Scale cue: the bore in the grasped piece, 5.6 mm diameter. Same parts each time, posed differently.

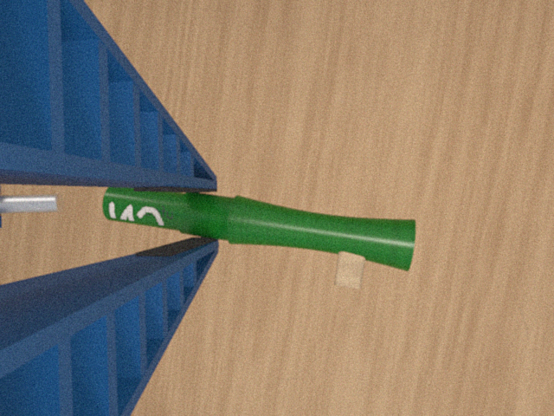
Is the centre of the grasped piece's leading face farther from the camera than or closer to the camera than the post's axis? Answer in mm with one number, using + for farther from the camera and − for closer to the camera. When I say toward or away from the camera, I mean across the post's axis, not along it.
-2.1
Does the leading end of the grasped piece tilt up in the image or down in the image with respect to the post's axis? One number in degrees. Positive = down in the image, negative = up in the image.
-9
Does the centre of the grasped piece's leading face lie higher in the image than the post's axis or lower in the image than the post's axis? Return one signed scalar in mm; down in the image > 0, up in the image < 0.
-0.1
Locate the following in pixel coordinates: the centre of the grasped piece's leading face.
[111, 201]
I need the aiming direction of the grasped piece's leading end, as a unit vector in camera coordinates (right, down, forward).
[-0.98, -0.14, 0.16]

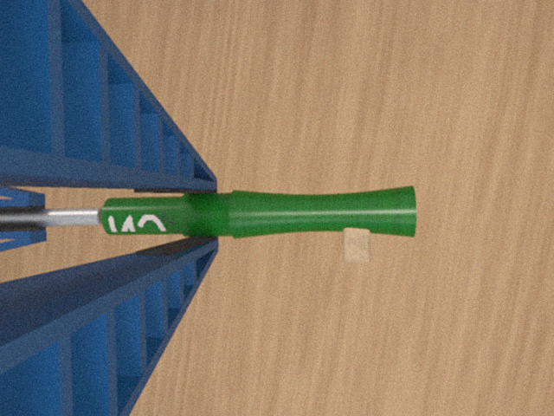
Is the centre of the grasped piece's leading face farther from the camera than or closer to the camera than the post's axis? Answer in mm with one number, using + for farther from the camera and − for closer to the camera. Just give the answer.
0.0
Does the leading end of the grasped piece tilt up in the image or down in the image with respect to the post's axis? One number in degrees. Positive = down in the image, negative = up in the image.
0
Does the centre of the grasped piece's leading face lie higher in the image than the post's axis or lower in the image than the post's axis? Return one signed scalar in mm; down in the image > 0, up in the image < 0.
0.0
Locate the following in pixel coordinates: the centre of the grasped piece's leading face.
[110, 216]
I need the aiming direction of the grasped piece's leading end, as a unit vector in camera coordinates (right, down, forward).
[-0.99, 0.02, 0.14]

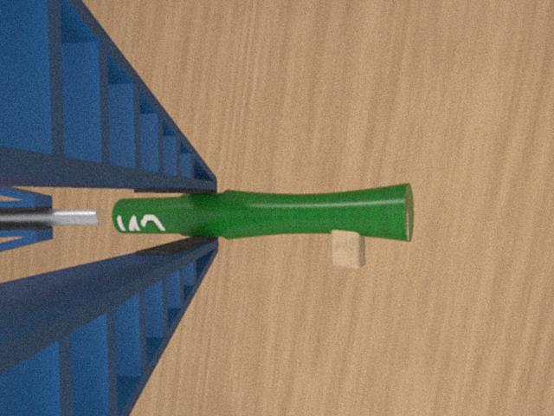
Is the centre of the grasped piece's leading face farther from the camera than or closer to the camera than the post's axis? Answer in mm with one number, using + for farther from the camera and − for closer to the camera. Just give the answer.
-1.4
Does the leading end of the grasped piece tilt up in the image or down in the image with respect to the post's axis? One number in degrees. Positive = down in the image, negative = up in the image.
0
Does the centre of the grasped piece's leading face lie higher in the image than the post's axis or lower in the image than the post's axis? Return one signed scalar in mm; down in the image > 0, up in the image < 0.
-0.2
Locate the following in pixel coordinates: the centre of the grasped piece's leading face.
[123, 216]
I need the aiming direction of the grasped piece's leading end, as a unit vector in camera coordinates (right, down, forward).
[-0.91, 0.02, 0.41]

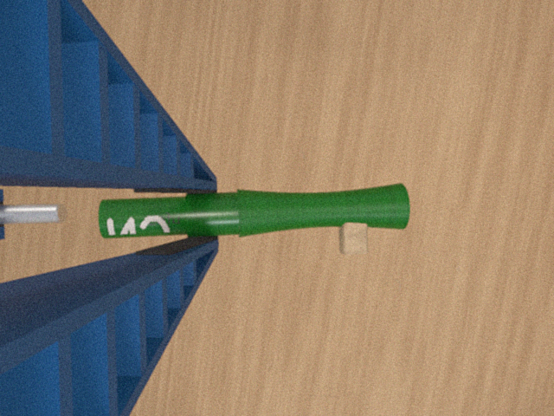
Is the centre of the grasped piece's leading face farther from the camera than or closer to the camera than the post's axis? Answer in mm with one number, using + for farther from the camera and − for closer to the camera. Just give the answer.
0.4
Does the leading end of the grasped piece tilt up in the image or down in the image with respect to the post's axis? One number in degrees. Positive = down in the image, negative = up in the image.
1
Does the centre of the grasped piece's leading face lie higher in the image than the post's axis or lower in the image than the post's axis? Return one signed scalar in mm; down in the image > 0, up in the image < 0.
1.7
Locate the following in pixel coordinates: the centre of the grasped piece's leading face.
[102, 219]
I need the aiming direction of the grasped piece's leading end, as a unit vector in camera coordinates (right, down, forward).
[-0.99, 0.04, -0.12]

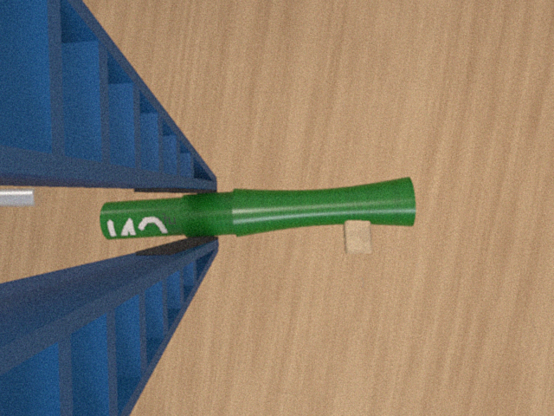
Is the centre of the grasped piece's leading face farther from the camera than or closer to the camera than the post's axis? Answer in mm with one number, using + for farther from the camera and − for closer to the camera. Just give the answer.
-0.1
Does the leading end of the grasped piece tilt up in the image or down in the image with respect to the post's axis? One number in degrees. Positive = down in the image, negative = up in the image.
3
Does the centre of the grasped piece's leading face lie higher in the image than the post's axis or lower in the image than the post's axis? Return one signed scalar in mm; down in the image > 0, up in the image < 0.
6.8
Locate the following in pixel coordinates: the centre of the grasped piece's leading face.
[107, 221]
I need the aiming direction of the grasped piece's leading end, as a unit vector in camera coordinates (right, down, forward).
[-1.00, 0.06, 0.06]

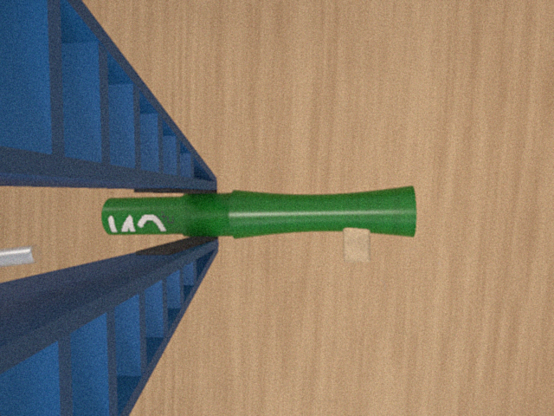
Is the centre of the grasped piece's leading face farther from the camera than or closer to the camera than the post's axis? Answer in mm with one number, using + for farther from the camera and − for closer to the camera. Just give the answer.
2.8
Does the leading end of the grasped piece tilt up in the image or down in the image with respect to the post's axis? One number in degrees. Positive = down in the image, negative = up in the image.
-6
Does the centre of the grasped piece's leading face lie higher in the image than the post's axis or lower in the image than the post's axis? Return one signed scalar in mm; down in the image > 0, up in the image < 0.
-7.7
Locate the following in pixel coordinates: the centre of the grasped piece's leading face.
[110, 216]
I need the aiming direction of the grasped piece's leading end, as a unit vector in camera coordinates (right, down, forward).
[-0.99, 0.02, 0.14]

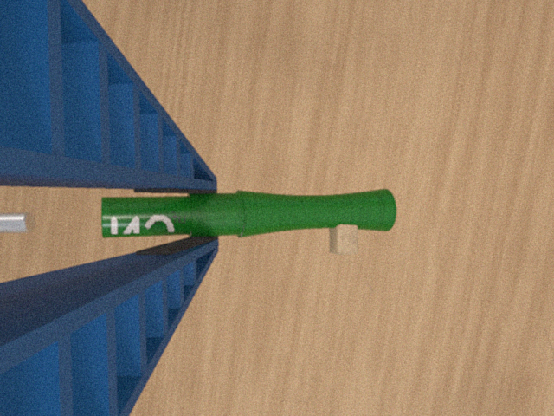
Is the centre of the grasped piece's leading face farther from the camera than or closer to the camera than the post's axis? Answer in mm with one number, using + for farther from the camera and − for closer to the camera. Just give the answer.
1.3
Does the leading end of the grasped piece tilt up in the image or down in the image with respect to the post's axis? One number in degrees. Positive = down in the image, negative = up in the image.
1
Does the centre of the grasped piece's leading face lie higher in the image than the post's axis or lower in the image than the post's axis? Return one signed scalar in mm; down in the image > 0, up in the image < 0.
-0.9
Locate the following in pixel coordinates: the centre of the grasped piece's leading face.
[101, 217]
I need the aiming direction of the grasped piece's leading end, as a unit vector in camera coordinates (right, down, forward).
[-0.95, 0.02, -0.32]

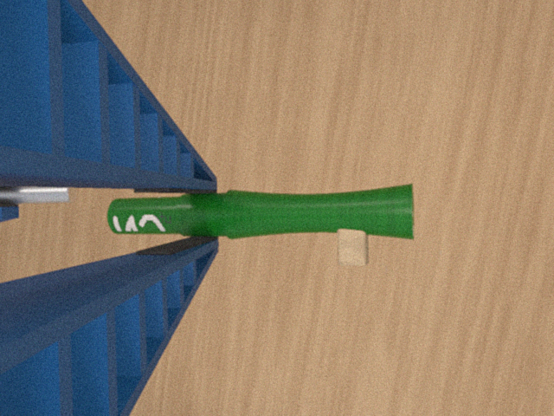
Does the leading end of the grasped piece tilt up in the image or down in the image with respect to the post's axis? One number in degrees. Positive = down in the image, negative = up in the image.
0
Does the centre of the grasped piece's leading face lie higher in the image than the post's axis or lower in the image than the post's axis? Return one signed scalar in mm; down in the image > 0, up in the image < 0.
6.8
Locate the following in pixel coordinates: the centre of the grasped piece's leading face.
[118, 216]
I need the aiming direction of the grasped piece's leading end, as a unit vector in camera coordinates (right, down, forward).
[-0.95, 0.02, 0.31]
